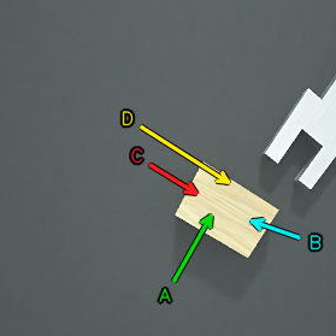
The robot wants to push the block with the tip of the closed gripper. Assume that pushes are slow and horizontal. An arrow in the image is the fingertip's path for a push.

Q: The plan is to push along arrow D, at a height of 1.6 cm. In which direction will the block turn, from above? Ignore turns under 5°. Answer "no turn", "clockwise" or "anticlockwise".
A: clockwise
